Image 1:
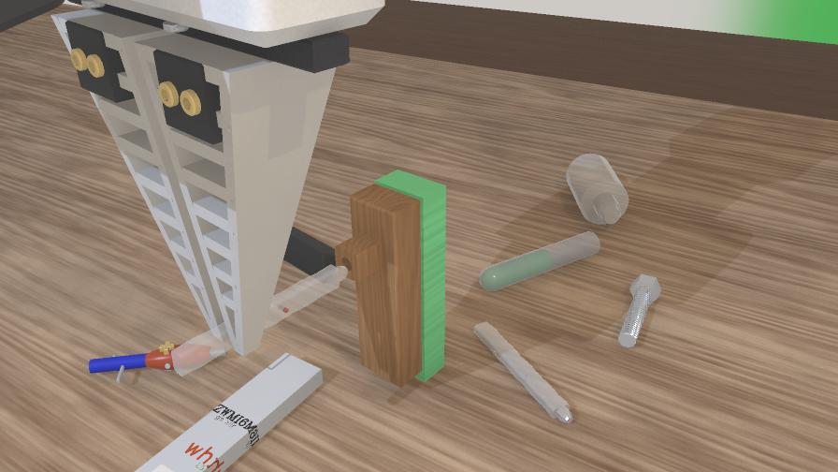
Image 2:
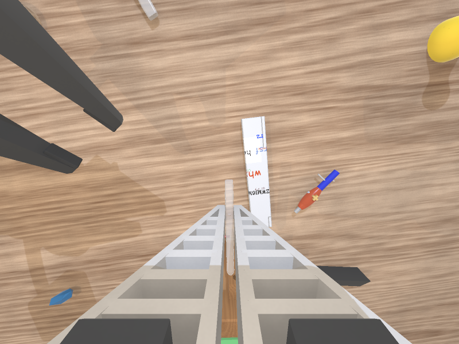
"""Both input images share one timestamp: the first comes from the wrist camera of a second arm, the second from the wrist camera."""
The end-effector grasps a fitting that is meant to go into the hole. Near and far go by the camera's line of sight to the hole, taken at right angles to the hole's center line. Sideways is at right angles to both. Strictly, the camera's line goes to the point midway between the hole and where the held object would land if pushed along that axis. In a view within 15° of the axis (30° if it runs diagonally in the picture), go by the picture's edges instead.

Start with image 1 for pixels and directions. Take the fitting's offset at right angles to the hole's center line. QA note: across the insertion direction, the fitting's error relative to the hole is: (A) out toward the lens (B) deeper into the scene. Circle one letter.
A

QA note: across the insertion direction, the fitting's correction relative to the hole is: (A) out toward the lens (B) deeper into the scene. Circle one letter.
B

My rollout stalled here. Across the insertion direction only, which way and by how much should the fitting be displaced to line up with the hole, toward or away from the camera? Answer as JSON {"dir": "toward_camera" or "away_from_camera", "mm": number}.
{"dir": "away_from_camera", "mm": 4.5}

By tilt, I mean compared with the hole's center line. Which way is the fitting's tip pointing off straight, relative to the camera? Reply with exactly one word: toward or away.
away

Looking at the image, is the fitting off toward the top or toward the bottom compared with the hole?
It's off toward the bottom of the image.

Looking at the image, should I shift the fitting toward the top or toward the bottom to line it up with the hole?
Shift it toward the top of the image.

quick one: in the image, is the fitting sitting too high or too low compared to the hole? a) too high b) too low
b
